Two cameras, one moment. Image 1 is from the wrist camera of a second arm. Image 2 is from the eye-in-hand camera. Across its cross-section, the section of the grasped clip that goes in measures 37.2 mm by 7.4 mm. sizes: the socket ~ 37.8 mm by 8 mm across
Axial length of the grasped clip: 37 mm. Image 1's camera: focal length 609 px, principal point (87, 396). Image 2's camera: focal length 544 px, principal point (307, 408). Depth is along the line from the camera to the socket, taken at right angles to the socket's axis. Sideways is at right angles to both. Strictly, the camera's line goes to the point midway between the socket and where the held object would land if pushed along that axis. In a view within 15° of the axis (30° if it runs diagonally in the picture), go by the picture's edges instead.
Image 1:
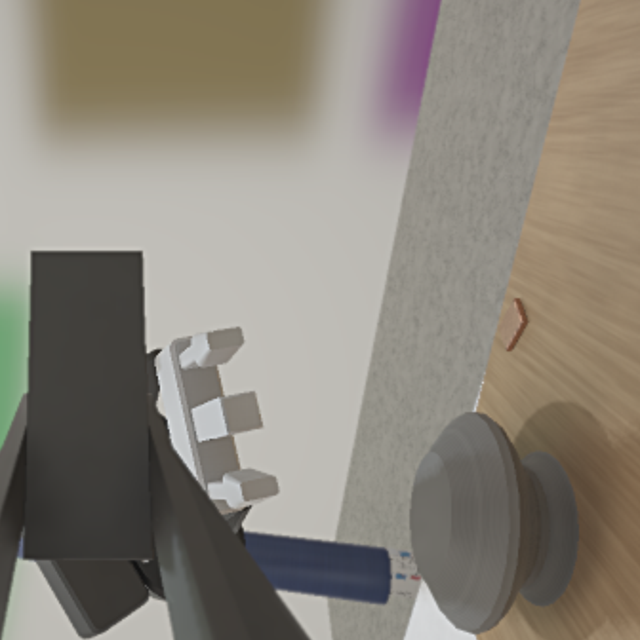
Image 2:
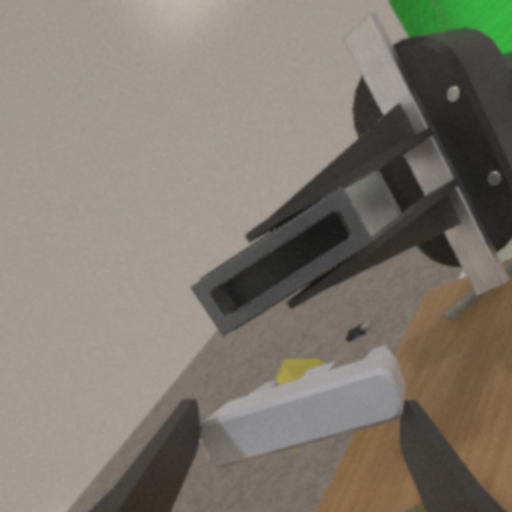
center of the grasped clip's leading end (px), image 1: (242, 412)
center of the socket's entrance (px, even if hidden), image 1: (86, 431)
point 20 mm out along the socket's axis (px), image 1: (86, 452)
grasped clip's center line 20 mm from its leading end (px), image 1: (209, 422)
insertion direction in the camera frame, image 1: [0.00, -0.29, -0.96]
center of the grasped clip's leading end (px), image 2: (327, 378)
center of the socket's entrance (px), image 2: (280, 265)
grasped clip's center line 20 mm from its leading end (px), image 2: (311, 399)
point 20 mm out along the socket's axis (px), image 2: (273, 270)
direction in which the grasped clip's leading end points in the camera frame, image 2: [0.21, -0.28, 0.94]
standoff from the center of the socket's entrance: 3.1 mm
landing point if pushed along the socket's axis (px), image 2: (327, 375)
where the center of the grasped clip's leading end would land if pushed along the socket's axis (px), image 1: (246, 407)
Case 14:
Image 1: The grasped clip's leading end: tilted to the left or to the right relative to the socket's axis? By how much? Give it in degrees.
right, 10 deg
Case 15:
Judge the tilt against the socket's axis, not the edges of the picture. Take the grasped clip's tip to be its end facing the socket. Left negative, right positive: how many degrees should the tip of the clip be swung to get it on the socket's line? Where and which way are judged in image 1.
-10°
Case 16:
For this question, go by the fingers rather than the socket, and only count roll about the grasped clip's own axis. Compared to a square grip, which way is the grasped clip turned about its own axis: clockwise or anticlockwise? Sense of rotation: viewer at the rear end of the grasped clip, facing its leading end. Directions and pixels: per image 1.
anticlockwise
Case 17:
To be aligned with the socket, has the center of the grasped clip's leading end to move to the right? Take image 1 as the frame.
no
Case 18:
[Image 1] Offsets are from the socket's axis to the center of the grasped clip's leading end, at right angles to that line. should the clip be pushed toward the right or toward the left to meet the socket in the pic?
toward the left
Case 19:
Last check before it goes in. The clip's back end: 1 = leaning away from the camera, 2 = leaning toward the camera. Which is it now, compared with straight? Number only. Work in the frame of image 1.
1
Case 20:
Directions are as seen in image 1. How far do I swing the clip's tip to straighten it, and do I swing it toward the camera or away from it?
4°, away from the camera
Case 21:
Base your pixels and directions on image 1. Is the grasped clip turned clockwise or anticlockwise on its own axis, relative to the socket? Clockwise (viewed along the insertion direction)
clockwise
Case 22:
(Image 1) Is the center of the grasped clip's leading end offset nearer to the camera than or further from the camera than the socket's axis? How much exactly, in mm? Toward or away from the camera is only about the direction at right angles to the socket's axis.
further, 18.3 mm
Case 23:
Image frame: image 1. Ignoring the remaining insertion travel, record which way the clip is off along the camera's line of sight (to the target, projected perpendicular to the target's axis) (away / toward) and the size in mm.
Away, 18.3 mm
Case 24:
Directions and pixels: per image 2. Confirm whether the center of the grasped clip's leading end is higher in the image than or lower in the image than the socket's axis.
lower
